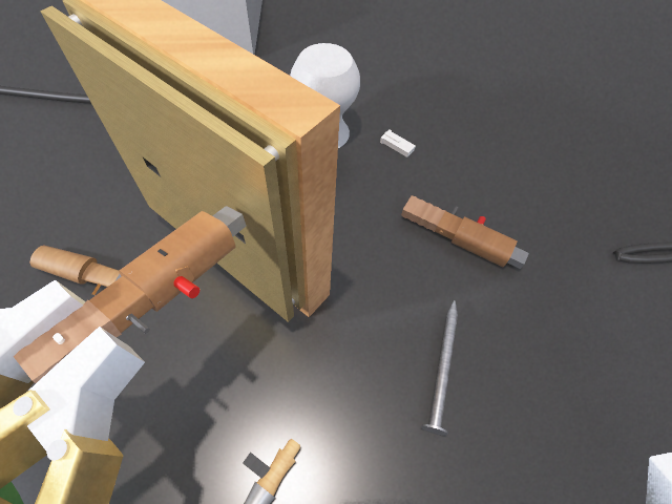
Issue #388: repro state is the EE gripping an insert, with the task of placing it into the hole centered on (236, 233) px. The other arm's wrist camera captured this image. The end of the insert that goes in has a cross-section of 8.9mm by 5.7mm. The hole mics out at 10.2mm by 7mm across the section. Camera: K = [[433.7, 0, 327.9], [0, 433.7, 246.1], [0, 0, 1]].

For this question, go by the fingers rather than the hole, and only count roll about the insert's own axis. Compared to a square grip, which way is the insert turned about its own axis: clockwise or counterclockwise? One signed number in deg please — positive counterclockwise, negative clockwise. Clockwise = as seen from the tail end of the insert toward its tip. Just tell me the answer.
15

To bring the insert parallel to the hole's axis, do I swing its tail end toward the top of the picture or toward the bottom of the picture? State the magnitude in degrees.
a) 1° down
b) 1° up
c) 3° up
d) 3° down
d

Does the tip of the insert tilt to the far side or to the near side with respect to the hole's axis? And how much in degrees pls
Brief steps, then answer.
If it were straight, the insert would be seen about 72° from end-on
It's seen about 66° from end-on
Its tail end leans 72 - 66 = 6° to the near side, so its tip points to the far side
=> 6° to the far side

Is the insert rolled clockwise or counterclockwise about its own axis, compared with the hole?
Counterclockwise

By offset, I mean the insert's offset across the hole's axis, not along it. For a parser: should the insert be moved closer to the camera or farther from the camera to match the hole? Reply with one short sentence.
It should be moved farther from the camera.

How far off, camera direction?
23.4 mm too close to the camera.

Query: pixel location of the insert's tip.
(236, 215)

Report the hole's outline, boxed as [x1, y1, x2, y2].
[226, 222, 245, 244]

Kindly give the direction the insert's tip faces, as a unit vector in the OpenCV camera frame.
[0.63, -0.60, 0.50]

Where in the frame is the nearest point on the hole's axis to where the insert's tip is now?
(231, 237)

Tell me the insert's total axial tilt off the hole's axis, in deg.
6
